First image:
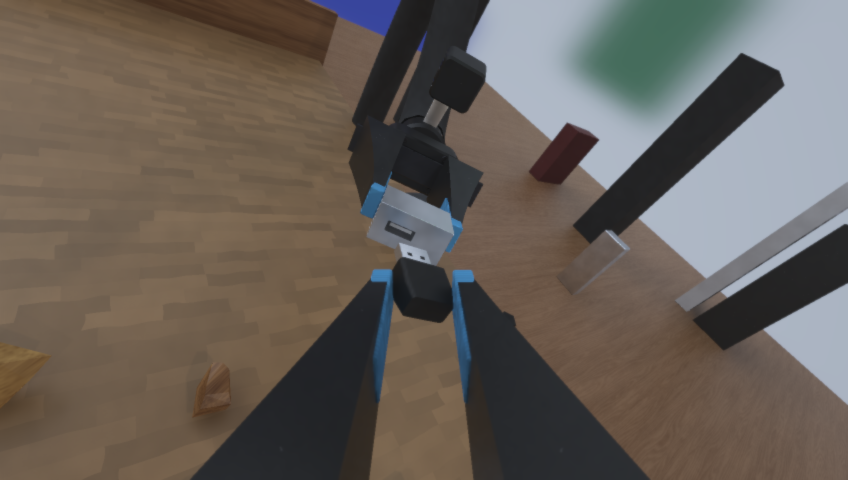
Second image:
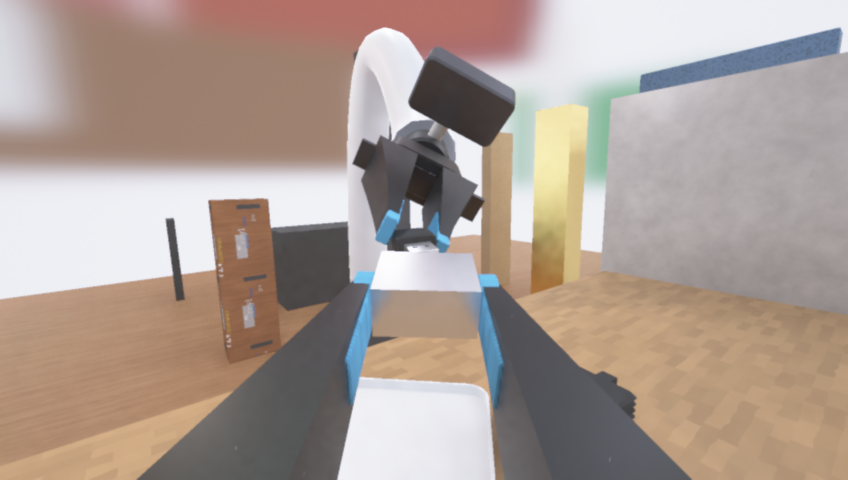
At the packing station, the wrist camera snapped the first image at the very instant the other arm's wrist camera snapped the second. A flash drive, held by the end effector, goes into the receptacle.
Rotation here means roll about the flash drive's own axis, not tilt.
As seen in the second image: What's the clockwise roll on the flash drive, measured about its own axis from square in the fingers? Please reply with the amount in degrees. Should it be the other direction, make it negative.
-29.0

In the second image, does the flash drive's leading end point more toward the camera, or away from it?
Toward
